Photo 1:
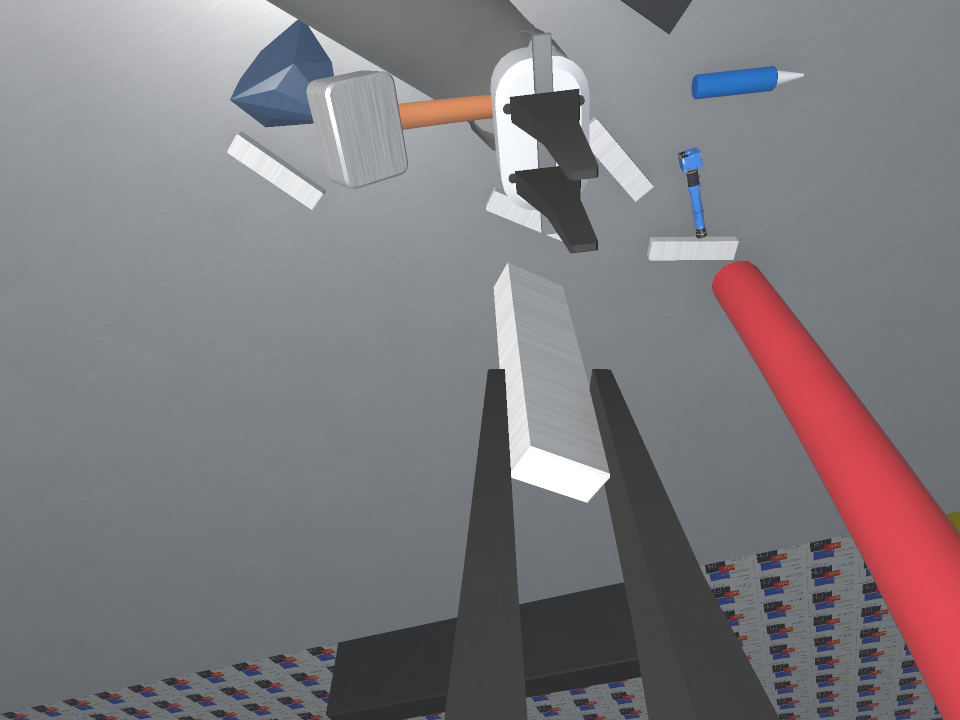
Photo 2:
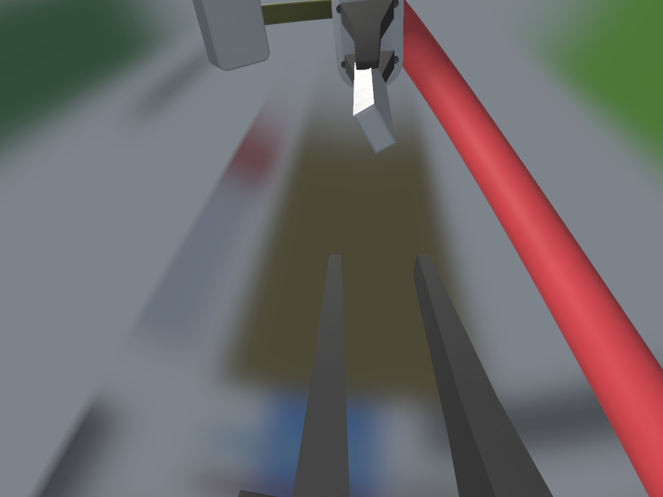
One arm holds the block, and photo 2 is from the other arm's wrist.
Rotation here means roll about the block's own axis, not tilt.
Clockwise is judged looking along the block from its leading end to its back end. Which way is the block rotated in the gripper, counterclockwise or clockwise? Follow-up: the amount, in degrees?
Counterclockwise, 26°
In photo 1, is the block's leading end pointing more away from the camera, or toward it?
Away
